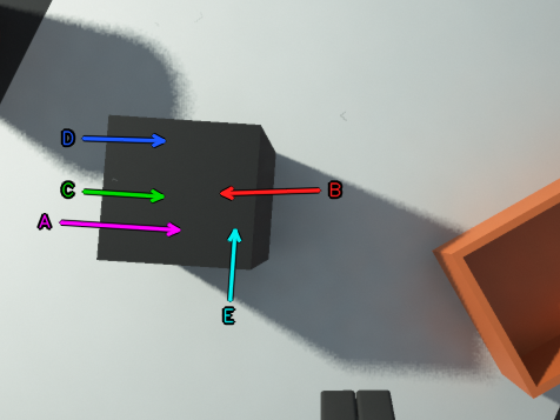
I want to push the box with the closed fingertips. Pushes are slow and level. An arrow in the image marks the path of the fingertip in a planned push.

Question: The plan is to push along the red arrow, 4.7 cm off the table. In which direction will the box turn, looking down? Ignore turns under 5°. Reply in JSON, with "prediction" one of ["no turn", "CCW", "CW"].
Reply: {"prediction": "no turn"}
